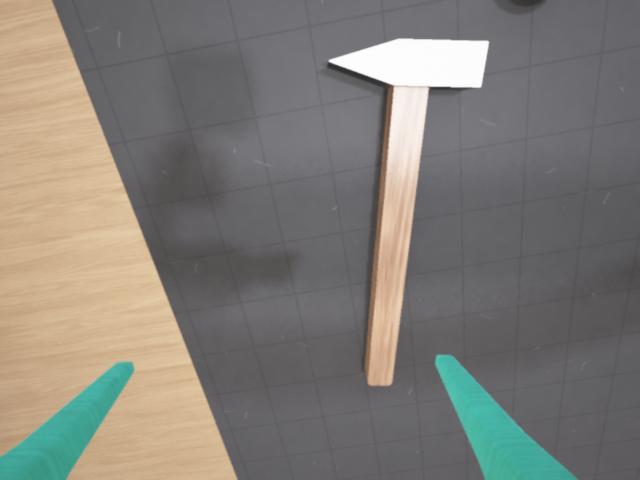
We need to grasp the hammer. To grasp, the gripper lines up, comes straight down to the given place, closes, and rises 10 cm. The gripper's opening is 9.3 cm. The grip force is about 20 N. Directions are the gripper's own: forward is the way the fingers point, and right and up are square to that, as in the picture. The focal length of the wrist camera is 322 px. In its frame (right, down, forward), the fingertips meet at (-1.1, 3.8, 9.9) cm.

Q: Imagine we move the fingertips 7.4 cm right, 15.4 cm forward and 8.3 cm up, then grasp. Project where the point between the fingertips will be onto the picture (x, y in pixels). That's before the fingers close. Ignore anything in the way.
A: (408, 98)

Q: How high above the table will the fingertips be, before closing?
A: 1.4 cm

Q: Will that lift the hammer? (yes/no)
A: yes
